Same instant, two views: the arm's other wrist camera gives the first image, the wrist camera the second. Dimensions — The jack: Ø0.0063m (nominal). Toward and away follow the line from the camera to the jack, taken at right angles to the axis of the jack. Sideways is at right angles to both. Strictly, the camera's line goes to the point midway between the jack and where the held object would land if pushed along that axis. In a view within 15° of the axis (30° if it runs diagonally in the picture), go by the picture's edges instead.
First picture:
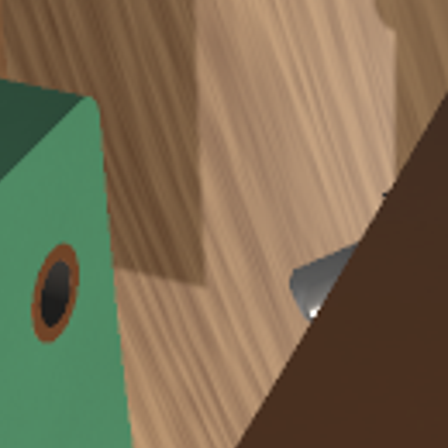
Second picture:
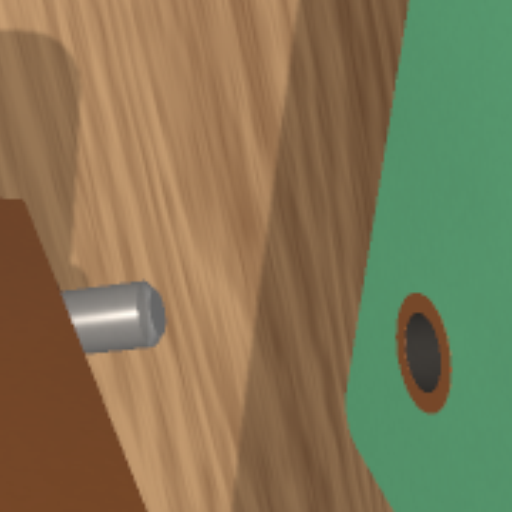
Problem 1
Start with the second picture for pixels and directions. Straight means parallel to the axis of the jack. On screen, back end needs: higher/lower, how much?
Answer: Higher, 5°
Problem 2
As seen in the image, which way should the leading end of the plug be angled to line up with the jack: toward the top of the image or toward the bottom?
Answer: bottom
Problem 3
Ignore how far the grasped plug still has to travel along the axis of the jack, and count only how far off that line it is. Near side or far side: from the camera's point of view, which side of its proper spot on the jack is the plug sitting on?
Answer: Far side
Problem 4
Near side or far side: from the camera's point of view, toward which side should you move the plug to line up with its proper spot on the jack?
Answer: Near side
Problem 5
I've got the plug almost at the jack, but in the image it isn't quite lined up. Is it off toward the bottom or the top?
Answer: top
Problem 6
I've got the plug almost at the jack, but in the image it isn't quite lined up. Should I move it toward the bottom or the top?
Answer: bottom
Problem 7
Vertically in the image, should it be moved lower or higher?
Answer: Lower
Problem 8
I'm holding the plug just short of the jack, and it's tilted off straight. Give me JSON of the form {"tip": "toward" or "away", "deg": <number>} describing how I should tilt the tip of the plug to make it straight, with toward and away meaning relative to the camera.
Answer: {"tip": "away", "deg": 34}
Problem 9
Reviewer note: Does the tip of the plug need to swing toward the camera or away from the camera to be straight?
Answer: The tip needs to swing 34° away from the camera.
